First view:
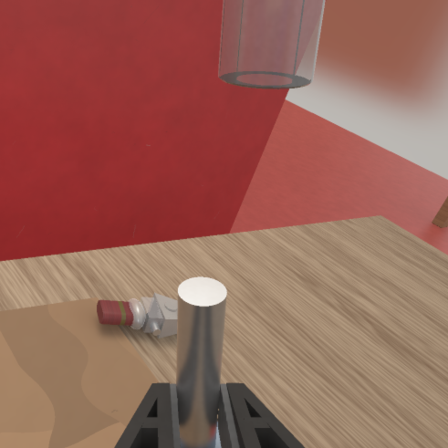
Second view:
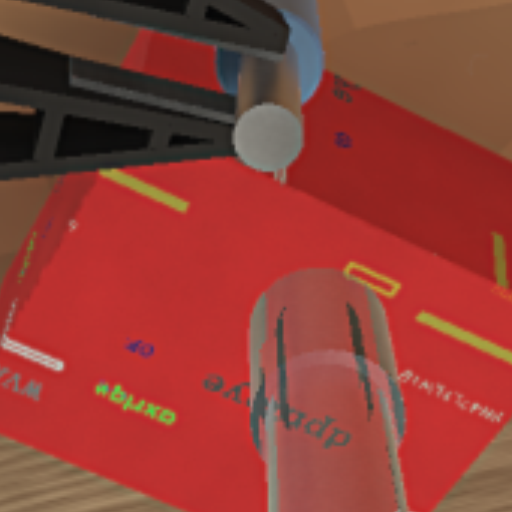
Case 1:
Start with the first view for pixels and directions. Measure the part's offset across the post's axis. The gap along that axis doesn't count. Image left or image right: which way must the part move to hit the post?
Image left

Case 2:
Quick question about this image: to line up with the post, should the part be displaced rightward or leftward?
It should be displaced leftward.

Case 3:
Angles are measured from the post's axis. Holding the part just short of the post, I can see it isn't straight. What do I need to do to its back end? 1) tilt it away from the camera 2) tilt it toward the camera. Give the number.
2

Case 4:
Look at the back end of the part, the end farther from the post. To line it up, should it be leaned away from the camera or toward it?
Toward it

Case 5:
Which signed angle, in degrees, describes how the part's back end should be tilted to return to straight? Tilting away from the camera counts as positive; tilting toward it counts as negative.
-2°

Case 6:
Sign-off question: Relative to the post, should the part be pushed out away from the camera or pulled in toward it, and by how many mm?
In toward the camera, 9 mm

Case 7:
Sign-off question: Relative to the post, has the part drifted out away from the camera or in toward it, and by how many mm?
Out away from the camera, 9 mm
